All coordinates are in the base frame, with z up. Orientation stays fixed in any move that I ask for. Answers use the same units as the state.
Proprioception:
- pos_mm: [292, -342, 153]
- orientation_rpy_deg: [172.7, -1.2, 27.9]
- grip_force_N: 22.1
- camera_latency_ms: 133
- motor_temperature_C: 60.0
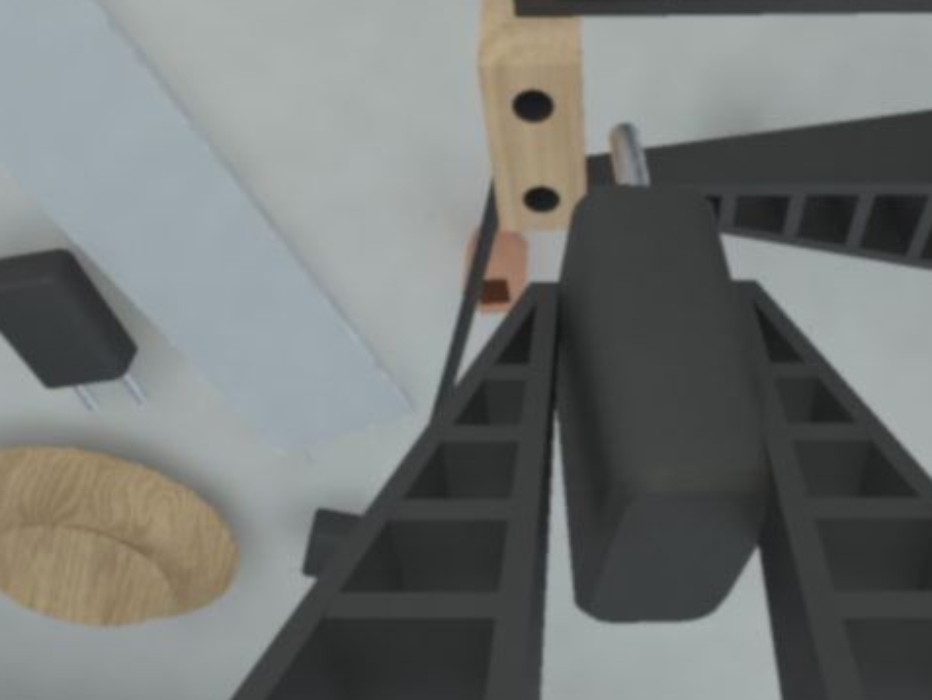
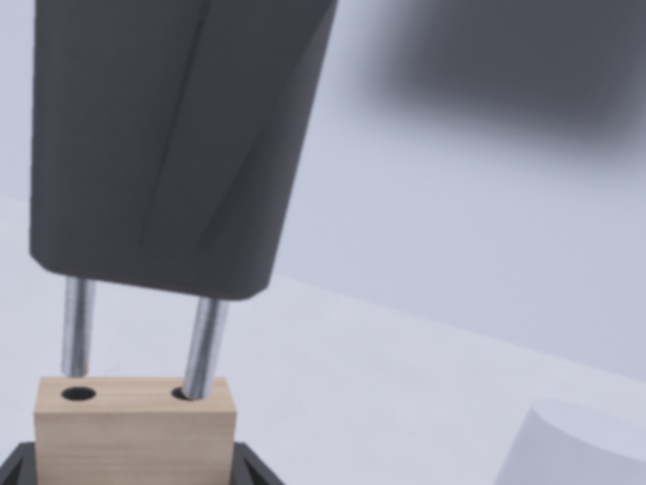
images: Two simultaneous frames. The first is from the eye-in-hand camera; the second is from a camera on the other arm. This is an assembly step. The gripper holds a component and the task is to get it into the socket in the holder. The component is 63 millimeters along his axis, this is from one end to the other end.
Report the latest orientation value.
[172.7, -1.2, 27.9]
